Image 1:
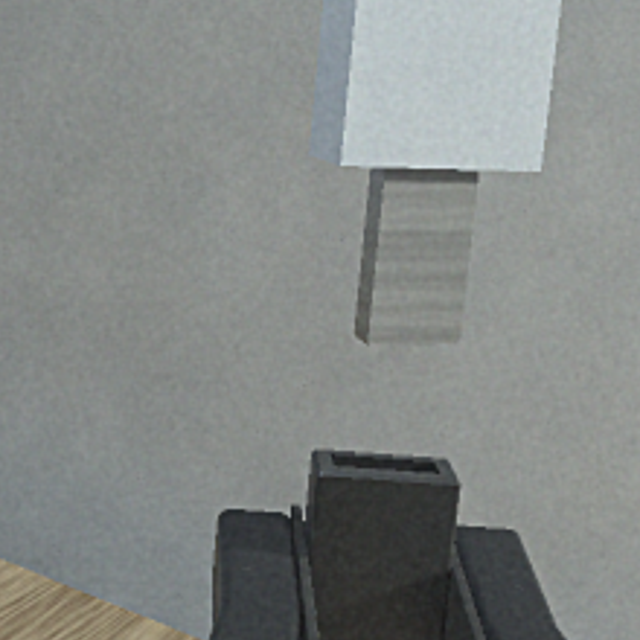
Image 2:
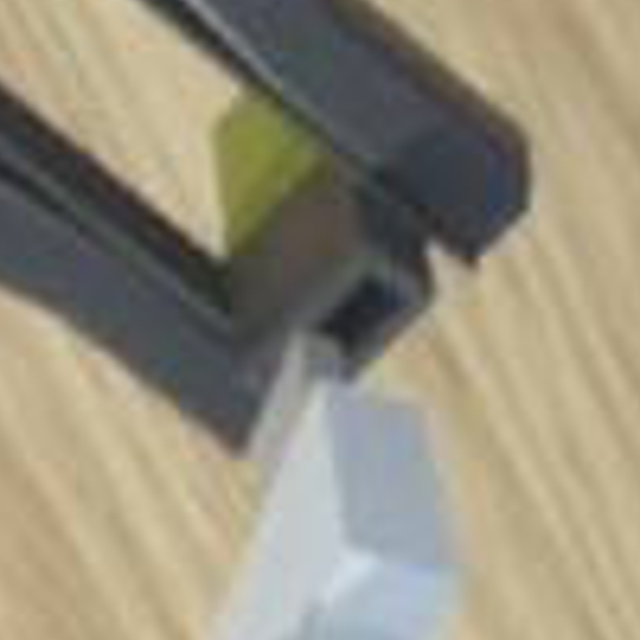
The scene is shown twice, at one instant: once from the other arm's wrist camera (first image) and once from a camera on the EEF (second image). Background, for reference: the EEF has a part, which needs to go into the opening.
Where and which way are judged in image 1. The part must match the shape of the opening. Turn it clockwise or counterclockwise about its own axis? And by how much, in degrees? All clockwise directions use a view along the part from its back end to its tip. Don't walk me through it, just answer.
21° clockwise

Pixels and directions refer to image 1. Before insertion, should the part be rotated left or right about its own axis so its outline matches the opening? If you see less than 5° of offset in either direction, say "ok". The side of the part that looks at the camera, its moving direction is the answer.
Left

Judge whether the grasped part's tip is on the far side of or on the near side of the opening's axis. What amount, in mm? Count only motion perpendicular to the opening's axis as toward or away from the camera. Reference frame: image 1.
5.0 mm to the near side

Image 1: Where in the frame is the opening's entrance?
(385, 463)

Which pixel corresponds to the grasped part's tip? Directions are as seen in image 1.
(406, 340)

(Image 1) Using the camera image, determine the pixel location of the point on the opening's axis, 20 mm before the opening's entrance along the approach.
(407, 249)

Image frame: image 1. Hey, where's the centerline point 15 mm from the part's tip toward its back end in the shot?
(425, 169)

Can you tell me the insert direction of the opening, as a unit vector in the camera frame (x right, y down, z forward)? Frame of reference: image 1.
[-0.08, 0.98, 0.16]

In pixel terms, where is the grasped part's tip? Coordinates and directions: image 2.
(291, 394)

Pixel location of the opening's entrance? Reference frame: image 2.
(337, 338)

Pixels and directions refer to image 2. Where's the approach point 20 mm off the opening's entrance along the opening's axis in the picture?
(363, 502)

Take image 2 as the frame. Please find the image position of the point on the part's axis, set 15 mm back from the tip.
(309, 527)

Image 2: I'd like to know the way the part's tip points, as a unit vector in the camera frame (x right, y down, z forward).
[0.01, -0.46, 0.89]

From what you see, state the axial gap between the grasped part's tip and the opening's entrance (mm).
12.9

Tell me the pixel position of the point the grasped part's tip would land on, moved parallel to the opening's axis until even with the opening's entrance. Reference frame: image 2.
(278, 293)

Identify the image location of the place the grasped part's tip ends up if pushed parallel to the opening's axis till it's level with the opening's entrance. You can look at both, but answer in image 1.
(391, 483)
